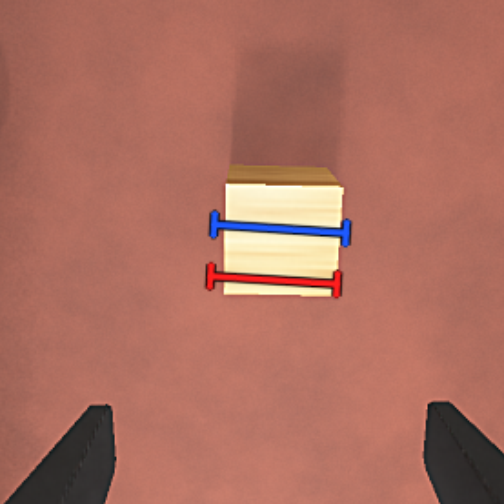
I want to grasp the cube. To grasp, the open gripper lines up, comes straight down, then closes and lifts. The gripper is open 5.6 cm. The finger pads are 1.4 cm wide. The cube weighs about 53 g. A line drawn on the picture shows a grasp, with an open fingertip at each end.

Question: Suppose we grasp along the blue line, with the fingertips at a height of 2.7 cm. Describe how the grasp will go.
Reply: It's held firmly, and lifts cleanly.
